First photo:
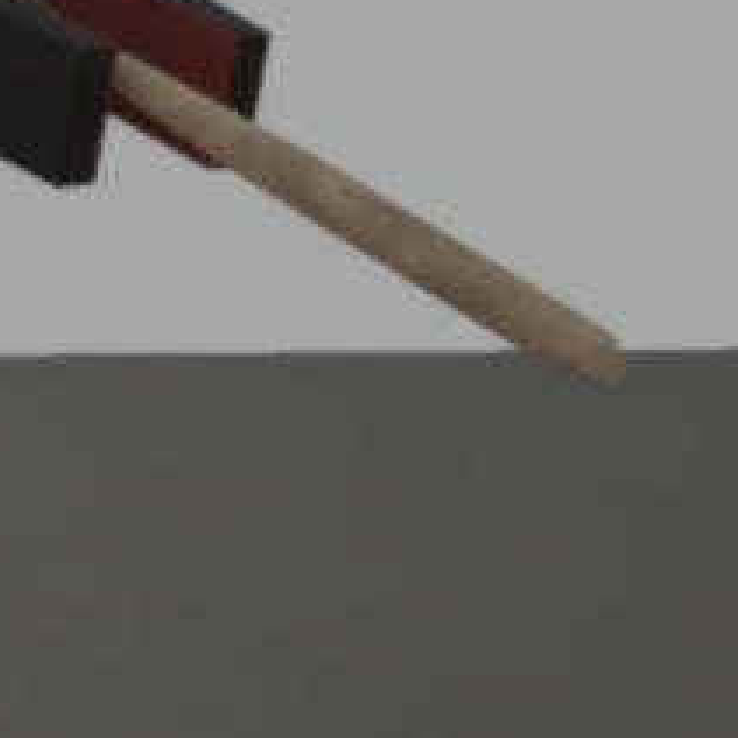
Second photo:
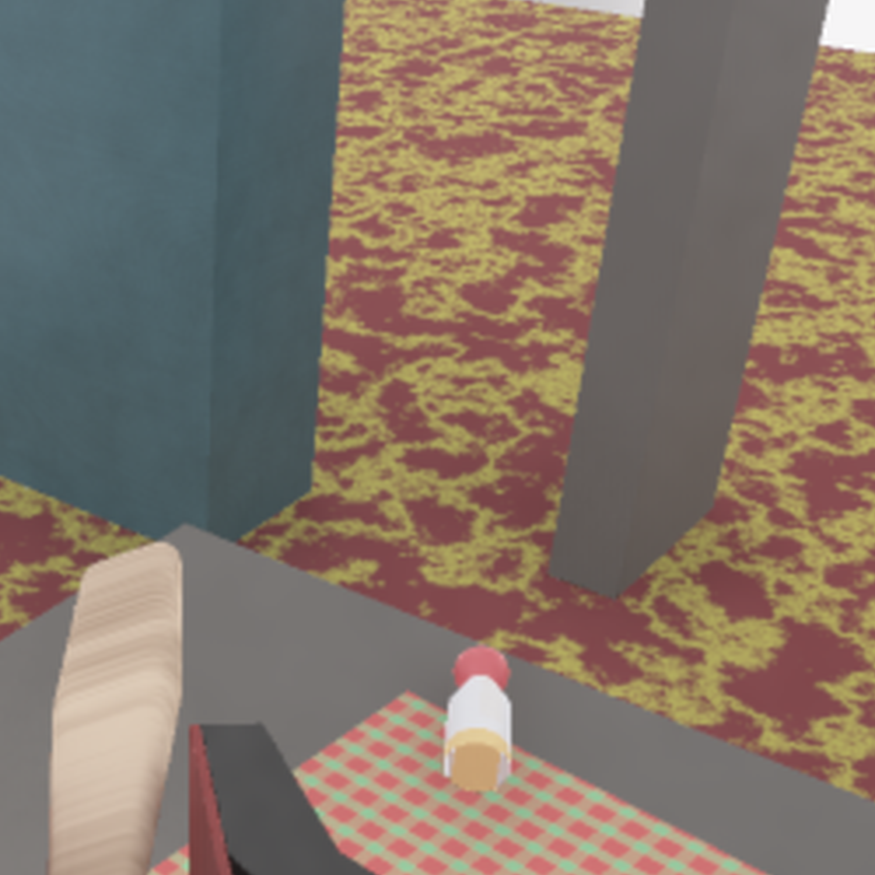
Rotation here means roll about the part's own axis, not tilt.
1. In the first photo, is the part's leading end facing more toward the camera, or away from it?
toward
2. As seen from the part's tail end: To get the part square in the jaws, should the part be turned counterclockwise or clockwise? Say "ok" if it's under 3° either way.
clockwise
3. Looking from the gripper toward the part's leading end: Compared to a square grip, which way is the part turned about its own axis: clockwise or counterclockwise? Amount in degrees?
counterclockwise, 20°
